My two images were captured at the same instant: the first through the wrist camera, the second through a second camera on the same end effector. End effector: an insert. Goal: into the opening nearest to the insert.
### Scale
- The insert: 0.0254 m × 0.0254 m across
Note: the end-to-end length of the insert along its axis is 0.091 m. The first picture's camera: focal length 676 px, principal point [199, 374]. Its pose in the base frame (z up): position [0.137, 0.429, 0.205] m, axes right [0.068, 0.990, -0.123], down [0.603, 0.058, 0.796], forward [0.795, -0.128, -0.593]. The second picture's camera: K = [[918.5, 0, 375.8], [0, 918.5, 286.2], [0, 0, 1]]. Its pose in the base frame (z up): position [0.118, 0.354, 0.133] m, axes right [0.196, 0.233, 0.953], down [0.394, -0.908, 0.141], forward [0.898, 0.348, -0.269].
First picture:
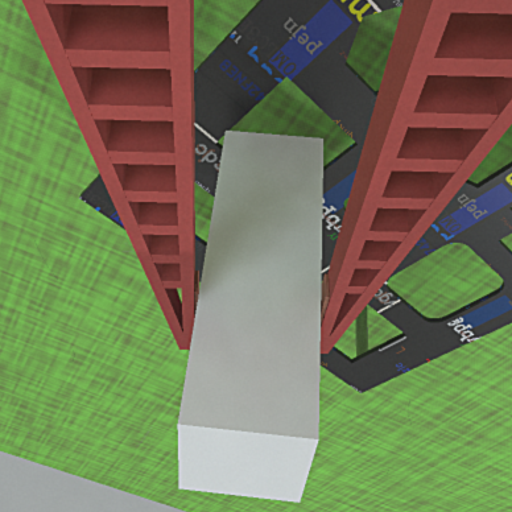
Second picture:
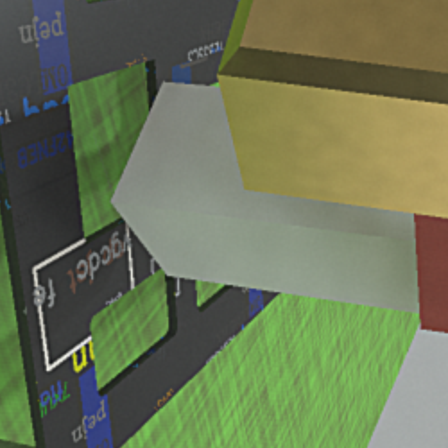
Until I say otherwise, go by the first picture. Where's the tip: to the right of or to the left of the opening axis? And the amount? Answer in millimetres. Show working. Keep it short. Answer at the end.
Tip at [269, 175], opening at [285, 144]
Gap along the axis ≈ 8.5 mm
Pushed straight in, it lands at [271, 156]
Its miss has a component of 12.7 px to the left
Scale that way ≈ 3.6 px/mm
Offset = 12.7 / 3.6 = 3.5 mm
=> left, 3.5 mm
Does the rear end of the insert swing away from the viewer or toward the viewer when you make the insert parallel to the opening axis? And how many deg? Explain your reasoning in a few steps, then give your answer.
If it were straight, the insert would be seen about 37° from end-on
It's seen about 37° from end-on
Its rear end leans 37 - 37 = 0°
=> 0°
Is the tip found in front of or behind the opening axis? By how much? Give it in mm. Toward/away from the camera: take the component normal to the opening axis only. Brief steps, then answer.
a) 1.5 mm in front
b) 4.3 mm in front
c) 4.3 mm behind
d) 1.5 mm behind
The first picture: tip at [269, 175], opening at [285, 144]
The second picture: tip at [165, 181], opening at [121, 148]
Let g be the gap along the axis, d the offset away from the first picture's camera, and s the offset to the right in the first picture
s ≈ -3.5 mm
In the first picture it looks 8.2 mm out along the axis: 0.56 g + 0.83 d + 0.01 s = 8.2
In the second picture it looks 8.1 mm out along the axis: 0.85 g + 0.45 d + 0.27 s = 8.1
Solving: g = 8.4 mm, d = 4.3 mm
=> c
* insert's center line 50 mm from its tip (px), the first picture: [257, 310]
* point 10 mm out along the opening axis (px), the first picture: [283, 166]
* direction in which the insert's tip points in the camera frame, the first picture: [0.12, -0.80, 0.59]
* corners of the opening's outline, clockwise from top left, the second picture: [67, 86], [154, 58], [165, 198], [85, 245]
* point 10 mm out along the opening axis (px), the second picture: [170, 153]
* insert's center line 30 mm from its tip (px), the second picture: [319, 200]
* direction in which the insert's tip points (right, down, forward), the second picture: [-0.95, -0.14, 0.26]
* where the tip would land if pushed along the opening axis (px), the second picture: [124, 176]
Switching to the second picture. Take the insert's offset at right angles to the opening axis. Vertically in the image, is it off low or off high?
Low
